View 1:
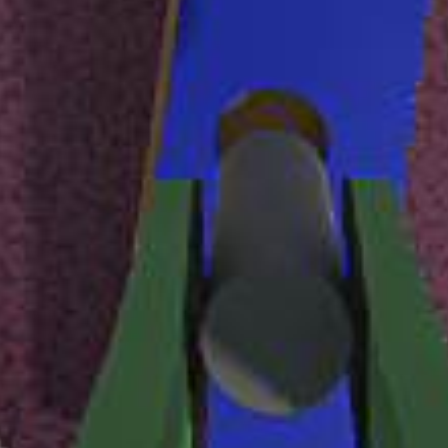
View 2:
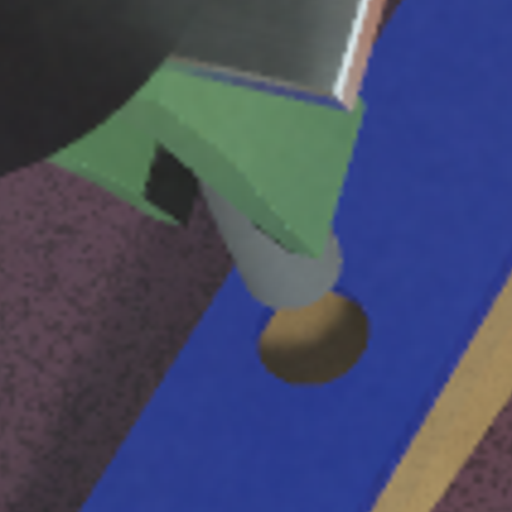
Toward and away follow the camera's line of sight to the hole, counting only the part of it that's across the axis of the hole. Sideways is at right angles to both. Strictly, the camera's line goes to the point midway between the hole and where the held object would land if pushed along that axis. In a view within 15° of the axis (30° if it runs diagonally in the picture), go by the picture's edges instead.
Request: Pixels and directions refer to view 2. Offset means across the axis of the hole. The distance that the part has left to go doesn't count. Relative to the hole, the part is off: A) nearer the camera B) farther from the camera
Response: B
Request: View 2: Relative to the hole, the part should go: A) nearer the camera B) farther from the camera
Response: A
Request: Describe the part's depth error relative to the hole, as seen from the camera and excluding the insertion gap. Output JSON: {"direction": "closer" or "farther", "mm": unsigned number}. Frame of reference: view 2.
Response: {"direction": "farther", "mm": 1.3}
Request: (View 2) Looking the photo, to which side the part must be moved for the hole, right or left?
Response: Left
